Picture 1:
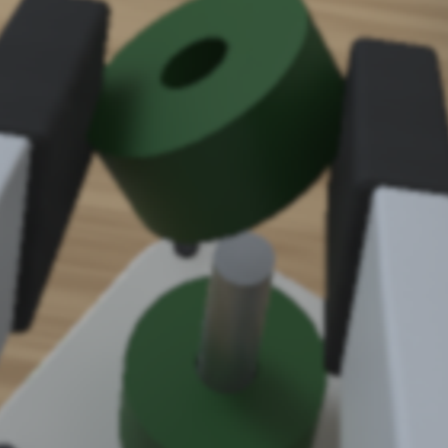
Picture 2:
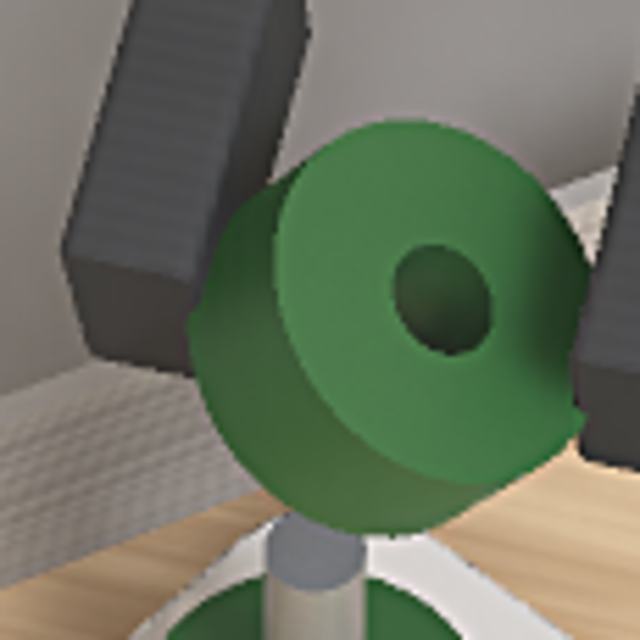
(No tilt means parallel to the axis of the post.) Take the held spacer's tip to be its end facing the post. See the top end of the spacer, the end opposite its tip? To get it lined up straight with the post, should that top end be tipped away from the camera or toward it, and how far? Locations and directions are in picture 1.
Toward the camera, 5.5 degrees.
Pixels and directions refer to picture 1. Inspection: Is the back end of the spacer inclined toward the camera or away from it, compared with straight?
The back end is inclined 5.5° away from the camera.
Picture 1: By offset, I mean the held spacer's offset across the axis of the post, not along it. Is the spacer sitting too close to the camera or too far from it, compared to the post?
Too close
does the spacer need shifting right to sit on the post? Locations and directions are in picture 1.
yes
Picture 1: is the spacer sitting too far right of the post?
no
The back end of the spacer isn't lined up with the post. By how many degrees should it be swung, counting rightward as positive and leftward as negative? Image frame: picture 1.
+32.6°
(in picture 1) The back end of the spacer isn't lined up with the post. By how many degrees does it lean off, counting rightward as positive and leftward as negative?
-32.6°
